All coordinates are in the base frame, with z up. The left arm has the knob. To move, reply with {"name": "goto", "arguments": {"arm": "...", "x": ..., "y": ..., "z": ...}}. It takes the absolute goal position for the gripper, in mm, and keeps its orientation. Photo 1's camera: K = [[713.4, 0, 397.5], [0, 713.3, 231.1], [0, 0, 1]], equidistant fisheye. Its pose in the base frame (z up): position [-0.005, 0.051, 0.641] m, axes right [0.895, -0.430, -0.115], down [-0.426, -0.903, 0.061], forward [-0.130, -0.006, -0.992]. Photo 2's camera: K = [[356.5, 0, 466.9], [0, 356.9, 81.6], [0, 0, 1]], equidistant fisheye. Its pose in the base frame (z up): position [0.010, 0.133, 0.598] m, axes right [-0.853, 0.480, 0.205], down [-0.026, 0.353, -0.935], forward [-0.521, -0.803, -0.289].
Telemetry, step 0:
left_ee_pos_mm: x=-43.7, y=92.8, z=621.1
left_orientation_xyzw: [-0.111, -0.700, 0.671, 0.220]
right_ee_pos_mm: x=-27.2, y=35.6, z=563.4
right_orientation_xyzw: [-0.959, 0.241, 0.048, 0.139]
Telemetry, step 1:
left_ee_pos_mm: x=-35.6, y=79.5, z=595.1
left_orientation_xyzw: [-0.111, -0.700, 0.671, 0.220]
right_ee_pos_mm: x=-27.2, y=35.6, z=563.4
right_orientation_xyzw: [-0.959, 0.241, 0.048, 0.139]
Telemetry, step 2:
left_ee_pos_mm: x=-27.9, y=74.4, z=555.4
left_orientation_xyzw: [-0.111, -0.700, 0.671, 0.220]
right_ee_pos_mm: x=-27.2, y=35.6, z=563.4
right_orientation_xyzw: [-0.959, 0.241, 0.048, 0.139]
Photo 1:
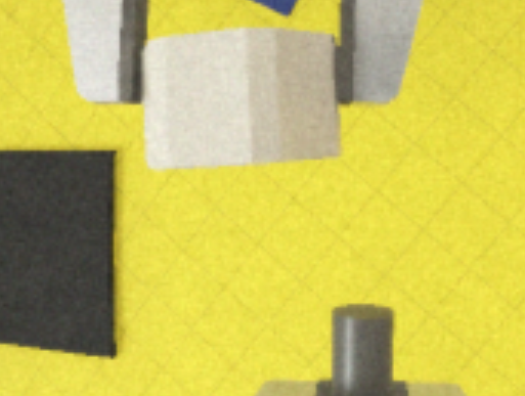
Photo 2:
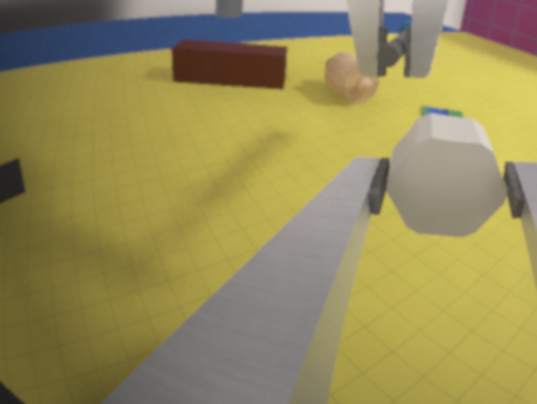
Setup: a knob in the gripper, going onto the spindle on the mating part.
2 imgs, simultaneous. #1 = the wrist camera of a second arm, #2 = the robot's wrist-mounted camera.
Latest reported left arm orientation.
[-0.111, -0.700, 0.671, 0.220]

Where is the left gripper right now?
x=-27.9, y=74.4, z=555.4

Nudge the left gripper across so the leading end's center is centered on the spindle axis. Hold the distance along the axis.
{"name": "goto", "arguments": {"arm": "left", "x": -11.3, "y": 64.1, "z": 575.7}}
